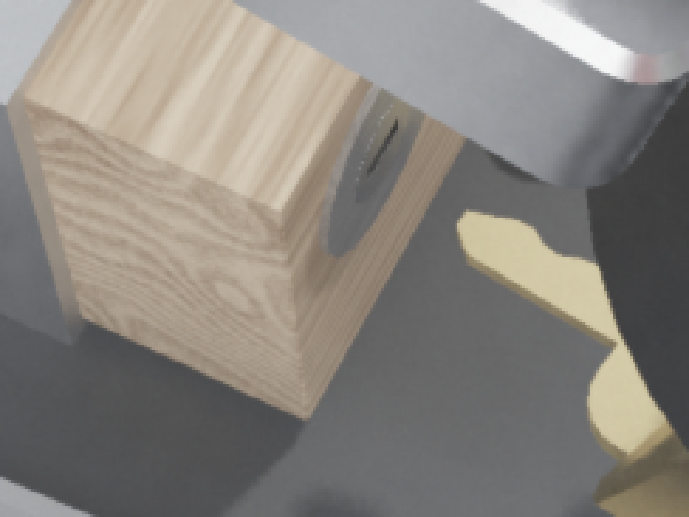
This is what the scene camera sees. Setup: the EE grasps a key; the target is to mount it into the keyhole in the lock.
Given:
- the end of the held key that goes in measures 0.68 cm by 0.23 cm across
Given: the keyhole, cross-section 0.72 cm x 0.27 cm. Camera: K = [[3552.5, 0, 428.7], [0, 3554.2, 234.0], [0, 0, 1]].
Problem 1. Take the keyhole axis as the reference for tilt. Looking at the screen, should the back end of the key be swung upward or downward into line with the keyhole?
upward
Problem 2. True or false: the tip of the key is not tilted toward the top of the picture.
False
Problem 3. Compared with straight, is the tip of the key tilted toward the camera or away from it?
The tip is tilted 6.1° away from the camera.
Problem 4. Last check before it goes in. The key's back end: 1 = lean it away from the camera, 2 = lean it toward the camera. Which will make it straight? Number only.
1
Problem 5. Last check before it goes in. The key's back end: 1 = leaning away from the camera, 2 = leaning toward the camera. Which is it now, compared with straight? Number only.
2
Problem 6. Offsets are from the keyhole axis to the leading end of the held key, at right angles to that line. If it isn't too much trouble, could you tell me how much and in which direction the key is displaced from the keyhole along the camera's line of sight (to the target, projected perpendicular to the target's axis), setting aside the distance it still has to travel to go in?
7 mm away from the camera
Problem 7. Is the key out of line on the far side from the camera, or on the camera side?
On the far side from the camera, 7 mm.
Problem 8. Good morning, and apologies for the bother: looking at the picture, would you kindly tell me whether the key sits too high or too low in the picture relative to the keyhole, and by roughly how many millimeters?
Too low, by 4 mm
